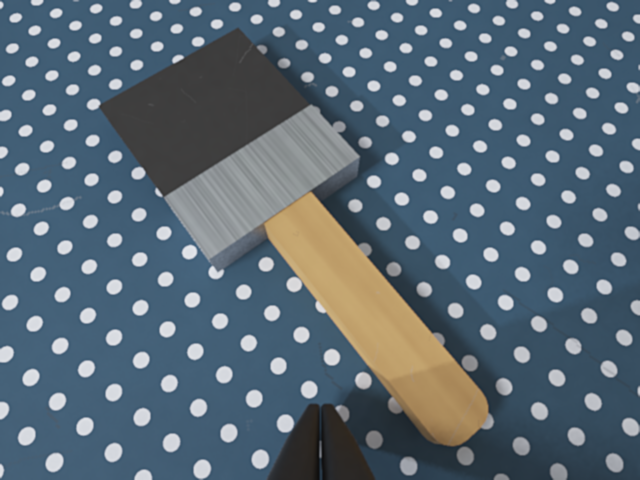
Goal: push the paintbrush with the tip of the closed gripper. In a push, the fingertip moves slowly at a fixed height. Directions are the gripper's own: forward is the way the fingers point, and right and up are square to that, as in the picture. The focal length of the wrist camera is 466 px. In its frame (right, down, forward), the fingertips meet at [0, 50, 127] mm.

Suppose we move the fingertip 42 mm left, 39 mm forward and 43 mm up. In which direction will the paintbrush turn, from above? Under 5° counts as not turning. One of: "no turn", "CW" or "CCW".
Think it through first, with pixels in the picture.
The push goes from [320, 422] to [188, 228].
In the picture, it goes mostly up.
The center of mass is at [270, 192].
The push's line passes left of the center of mass.
Pushing up, left of the center of mass, turns it clockwise.
Answer: CW
